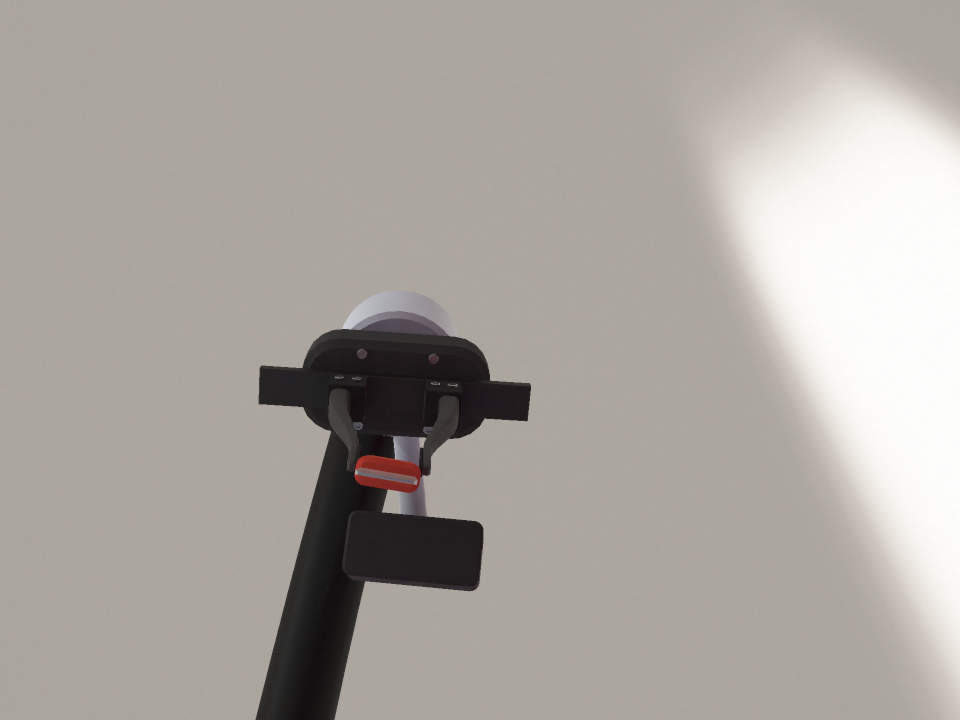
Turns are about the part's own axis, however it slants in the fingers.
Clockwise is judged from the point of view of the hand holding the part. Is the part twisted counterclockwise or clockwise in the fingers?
Counterclockwise

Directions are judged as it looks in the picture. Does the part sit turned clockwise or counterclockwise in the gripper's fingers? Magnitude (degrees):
Clockwise, 6 degrees
